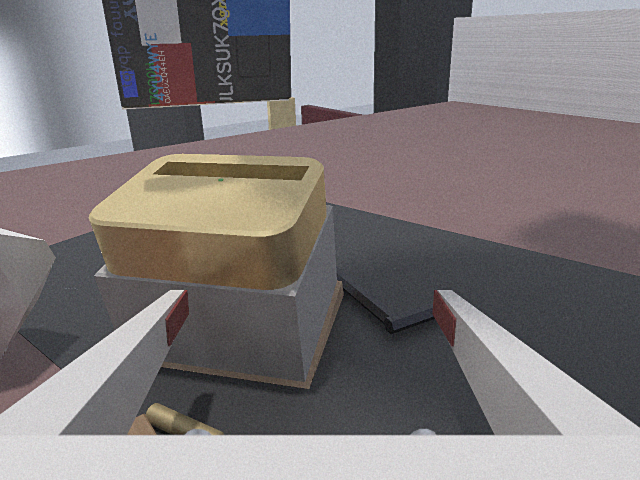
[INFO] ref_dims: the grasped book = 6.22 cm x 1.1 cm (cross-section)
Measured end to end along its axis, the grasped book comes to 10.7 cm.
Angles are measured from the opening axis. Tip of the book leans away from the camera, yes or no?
No
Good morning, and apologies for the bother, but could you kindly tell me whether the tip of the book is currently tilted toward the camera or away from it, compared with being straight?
Toward
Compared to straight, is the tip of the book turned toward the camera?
Yes
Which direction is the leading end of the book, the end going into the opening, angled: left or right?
left
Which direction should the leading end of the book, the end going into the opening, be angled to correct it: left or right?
right
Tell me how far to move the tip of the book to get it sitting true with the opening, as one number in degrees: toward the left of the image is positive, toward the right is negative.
-5°
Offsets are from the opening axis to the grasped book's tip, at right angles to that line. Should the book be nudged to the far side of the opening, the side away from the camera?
No
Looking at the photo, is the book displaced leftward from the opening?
Yes
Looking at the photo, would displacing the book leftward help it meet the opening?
No
